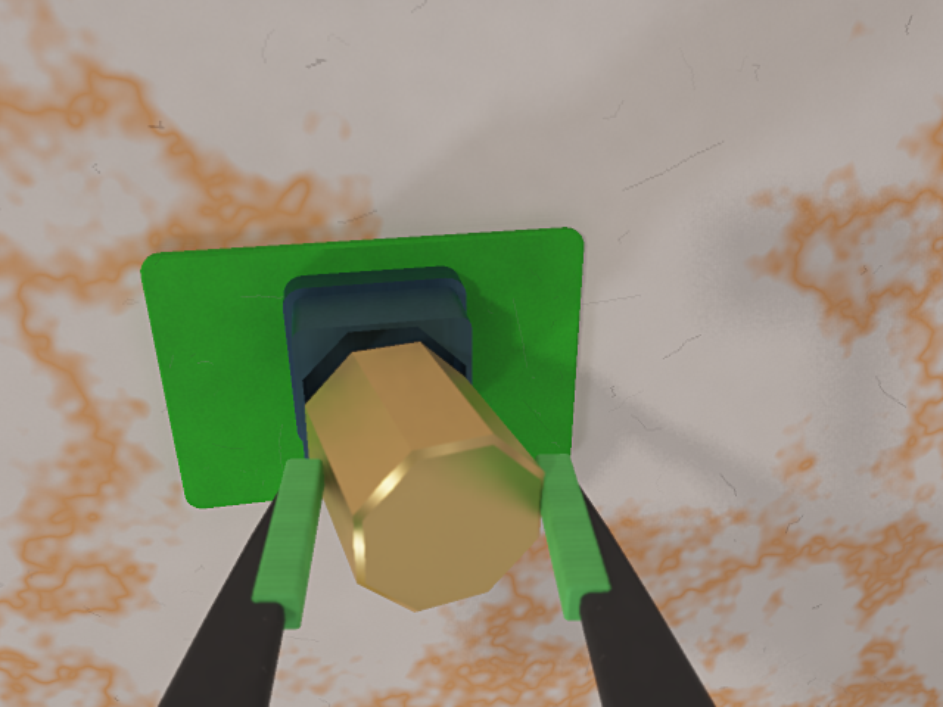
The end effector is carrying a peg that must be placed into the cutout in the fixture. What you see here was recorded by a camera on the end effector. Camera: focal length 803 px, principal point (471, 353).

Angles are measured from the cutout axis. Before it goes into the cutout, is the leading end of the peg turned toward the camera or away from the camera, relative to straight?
toward
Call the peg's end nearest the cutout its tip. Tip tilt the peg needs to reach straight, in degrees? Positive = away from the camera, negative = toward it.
+2°
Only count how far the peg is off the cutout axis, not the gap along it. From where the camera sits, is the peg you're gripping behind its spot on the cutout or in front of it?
Behind
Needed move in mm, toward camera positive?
1 mm
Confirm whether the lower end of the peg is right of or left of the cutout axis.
Left
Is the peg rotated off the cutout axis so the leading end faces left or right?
Left
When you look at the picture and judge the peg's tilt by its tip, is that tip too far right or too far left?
The tip is too far left.
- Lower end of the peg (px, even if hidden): (387, 417)
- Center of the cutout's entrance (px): (387, 402)
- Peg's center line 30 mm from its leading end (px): (436, 500)
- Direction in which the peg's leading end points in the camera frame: [-0.38, -0.42, 0.82]
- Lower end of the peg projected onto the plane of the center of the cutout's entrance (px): (384, 405)
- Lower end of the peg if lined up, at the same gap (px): (389, 414)
